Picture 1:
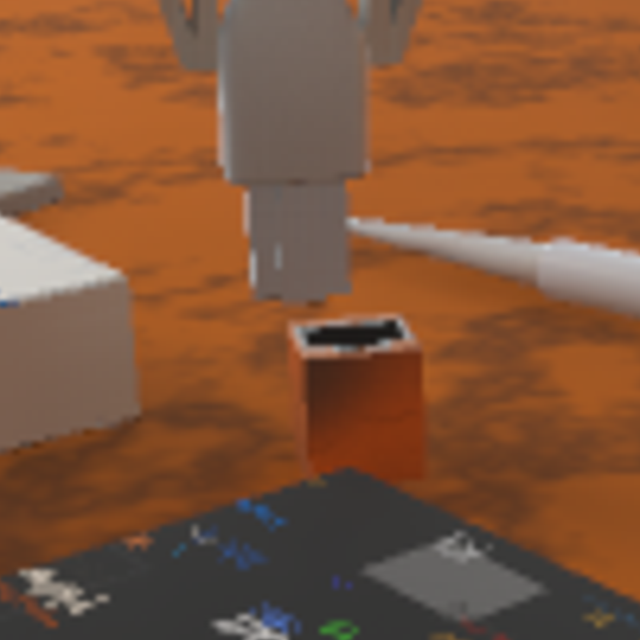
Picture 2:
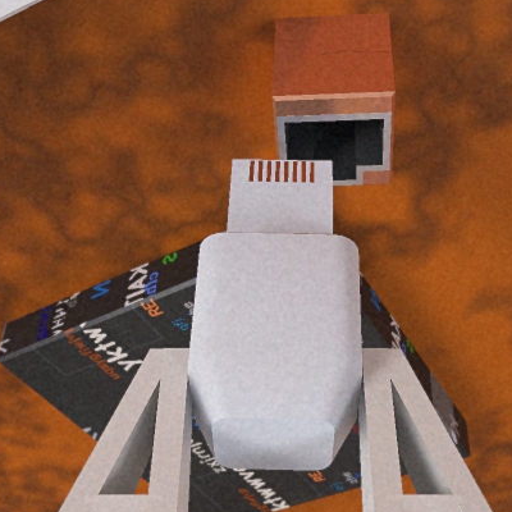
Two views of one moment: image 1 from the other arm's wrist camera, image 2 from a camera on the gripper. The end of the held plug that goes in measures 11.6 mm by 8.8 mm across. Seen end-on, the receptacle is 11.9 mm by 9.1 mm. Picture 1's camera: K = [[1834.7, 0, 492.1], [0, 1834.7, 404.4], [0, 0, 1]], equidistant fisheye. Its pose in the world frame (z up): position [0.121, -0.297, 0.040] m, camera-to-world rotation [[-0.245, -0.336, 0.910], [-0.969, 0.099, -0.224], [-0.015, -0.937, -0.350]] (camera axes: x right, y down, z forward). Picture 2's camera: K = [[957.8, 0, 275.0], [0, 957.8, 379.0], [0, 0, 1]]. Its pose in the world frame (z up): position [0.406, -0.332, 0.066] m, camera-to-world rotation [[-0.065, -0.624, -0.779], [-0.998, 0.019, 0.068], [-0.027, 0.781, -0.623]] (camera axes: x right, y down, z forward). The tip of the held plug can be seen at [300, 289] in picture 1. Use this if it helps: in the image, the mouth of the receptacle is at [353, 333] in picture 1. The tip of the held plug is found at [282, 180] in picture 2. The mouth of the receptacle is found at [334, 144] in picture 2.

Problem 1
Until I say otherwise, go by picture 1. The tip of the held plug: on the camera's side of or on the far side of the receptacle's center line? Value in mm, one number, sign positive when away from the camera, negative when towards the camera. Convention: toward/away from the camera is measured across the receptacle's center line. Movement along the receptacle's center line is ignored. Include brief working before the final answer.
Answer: Picture 1: tip at [300, 289], receptacle at [353, 333]
Picture 2: tip at [282, 180], receptacle at [334, 144]
Let g be the gap along the axis, d the offset away from picture 1's camera, and s the offset to the right in picture 1
s ≈ -6.2 mm
In picture 1 it looks 5.6 mm out along the axis: 0.95 g + 0.31 d = 5.6
In picture 2 it looks 4.0 mm out along the axis: 0.61 g - 0.78 d + 0.11 s = 4.0
Solving: g = 6.3 mm, d = -1.1 mm
=> -1.1

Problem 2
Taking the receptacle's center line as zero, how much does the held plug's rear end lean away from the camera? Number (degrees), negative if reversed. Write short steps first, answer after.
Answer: If it were straight, the held plug would be seen about 73° from end-on
It's seen about 71° from end-on
Its rear end leans 73 - 71 = 2° towards the camera, so its tip points away from the camera
=> -2

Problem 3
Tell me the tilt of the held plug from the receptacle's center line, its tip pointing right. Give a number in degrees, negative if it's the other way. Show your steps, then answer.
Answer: Tip at [300, 289]
30 mm back along its center line: [289, 45]
If it were straight, that would be at [289, 43]
The difference has a component of 0.8 px right
At about 8.61 px/mm, that's 0.8 / 8.61 = 0.1 mm
Its rear end leans asin(0.1 / 30) = 0° that way
=> 0

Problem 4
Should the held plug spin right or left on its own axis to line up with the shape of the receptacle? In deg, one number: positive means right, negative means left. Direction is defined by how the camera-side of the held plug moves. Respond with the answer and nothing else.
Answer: 4
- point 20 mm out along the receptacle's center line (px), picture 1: [346, 174]
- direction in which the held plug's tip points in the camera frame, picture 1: [0.01, 0.92, 0.39]
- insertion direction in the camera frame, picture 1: [0.01, 0.94, 0.35]
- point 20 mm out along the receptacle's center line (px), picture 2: [336, 258]
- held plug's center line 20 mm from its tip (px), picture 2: [277, 308]
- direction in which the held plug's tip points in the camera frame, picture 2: [0.03, -0.81, 0.59]
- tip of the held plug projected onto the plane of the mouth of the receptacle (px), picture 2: [283, 146]
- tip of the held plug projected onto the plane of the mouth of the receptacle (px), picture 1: [302, 338]

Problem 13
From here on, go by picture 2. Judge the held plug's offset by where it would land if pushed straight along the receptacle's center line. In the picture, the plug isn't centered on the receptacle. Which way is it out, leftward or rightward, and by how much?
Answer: Leftward, 6.3 mm

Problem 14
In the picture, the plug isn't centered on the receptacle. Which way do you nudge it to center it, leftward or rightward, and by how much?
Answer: Rightward, 6.3 mm

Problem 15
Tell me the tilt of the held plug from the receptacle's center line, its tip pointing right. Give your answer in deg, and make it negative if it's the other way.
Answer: 0
